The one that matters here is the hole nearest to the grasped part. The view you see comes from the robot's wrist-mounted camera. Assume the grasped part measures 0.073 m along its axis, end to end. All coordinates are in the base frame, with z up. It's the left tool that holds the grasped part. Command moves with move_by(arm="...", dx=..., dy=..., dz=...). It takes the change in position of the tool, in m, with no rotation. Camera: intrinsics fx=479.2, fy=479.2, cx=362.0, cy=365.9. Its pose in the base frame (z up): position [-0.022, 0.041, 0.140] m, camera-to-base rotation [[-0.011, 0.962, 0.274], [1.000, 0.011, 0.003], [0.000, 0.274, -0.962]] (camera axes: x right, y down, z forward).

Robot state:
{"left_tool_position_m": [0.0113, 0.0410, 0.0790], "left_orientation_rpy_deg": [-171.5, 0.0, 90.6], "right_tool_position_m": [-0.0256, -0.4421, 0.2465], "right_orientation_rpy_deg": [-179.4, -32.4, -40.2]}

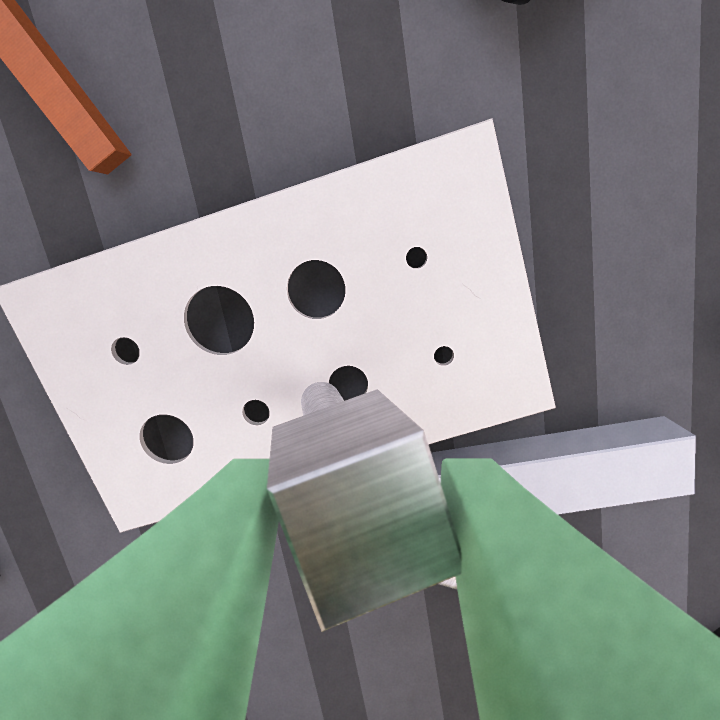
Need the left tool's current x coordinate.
0.0113
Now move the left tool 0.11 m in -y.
move_by(arm="left", dx=0.0000, dy=-0.1100, dz=0.0000)
